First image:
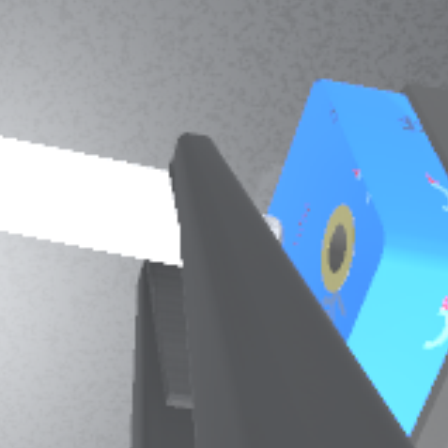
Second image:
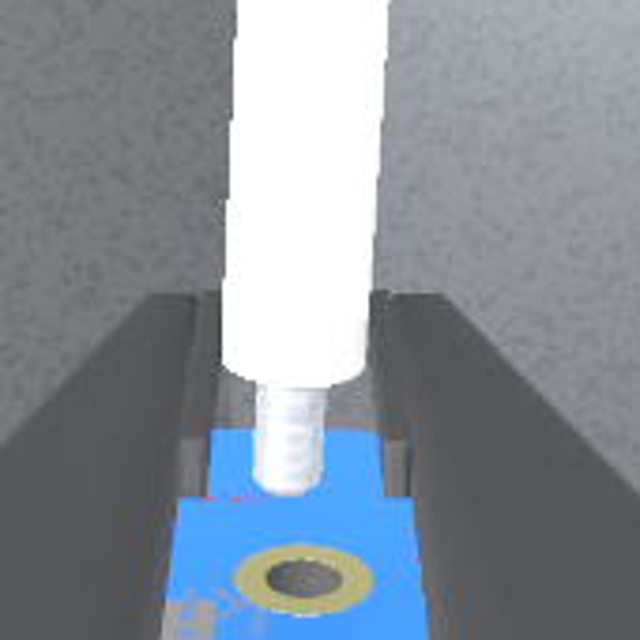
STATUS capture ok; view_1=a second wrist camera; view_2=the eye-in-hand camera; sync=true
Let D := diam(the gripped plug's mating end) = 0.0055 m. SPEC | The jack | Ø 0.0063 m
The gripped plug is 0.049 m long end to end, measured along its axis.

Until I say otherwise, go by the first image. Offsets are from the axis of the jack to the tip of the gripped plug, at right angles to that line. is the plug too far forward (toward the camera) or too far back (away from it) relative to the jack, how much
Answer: too far back, 3 mm
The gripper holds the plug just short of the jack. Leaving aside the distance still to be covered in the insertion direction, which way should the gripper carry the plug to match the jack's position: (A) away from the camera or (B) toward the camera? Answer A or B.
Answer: B
